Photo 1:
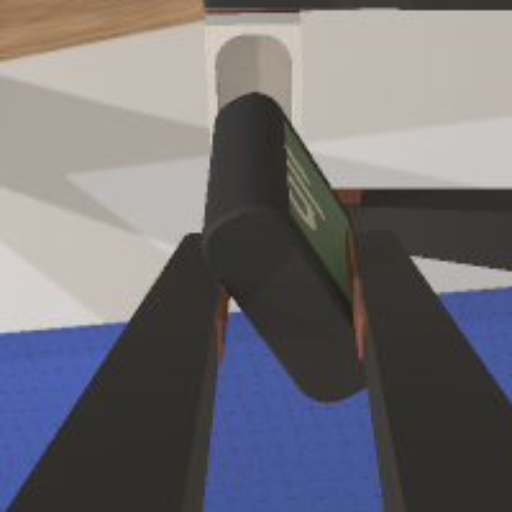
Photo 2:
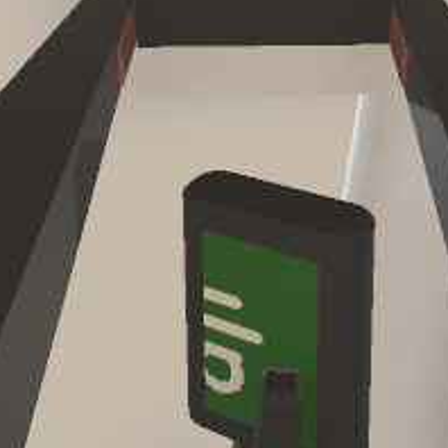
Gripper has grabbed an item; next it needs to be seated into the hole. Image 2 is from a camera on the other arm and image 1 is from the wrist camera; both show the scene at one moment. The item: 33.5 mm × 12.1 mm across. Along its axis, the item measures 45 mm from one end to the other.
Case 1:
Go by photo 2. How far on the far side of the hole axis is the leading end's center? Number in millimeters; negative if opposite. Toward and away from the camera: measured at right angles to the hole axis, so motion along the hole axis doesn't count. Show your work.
Photo 2: leading end at [275, 200], hole at [262, 75]
Photo 1: leading end at [285, 176], hole at [255, 125]
Let g be the gap along the axis, d the offset away from photo 2's camera, and s the offset to the right in photo 2
s ≈ 2.1 mm
In photo 2 it looks 20.5 mm out along the axis: 0.94 g - 0.35 d = 20.5
In photo 1 it looks 5.2 mm across the axis (right is positive): -1.0 d + 0.06 s = 5.2
Solving: g = 19.9 mm, d = -5.1 mm
=> -5.1

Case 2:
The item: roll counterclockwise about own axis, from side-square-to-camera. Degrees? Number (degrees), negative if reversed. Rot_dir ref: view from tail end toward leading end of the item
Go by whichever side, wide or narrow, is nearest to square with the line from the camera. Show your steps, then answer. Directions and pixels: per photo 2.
Across its leading end, its midline runs from [194, 179] to [366, 225]
Square to the camera, that would run from [178, 200] to [373, 201]
So it's rolled about 28° counterclockwise
=> 28

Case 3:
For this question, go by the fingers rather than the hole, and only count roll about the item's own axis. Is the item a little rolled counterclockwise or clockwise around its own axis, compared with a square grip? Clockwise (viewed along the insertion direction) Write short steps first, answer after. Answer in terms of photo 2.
Across its leading end, its midline runs from [194, 179] to [366, 225]
Square in the fingers, that would run from [178, 202] to [372, 199]
So it's rolled about 30° counterclockwise
=> counterclockwise

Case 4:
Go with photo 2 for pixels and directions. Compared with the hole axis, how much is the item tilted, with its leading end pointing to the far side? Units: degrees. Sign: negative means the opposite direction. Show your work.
Leading end at [275, 200]
30 mm back along its center line: [275, 358]
If it were straight, that would be at [275, 358]
The difference has a component of 0.0 px to the far side
At about 3.87 px/mm, that's 0.0 / 3.87 = 0.0 mm
Its tail end leans asin(0.0 / 30) = 0° that way
=> 0

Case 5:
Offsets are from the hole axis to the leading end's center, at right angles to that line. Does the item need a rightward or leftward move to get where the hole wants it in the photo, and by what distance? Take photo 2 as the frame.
Leftward, 2.1 mm

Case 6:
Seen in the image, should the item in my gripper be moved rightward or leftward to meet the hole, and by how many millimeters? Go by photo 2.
Leftward, 2.1 mm

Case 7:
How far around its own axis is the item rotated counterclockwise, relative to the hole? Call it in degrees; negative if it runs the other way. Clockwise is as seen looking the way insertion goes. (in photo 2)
30

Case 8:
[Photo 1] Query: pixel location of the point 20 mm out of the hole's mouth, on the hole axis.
[255, 166]

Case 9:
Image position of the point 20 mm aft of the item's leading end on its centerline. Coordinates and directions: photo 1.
[288, 228]

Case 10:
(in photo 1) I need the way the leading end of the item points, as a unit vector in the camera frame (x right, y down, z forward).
[-0.04, -0.45, 0.89]

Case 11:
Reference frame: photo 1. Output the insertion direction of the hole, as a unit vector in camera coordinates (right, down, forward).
[-0.04, -0.45, 0.89]

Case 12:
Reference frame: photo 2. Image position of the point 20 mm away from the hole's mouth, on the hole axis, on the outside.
[263, 185]

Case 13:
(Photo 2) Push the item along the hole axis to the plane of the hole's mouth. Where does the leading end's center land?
[275, 86]

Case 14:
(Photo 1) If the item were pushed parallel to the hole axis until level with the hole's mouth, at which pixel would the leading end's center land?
[282, 134]
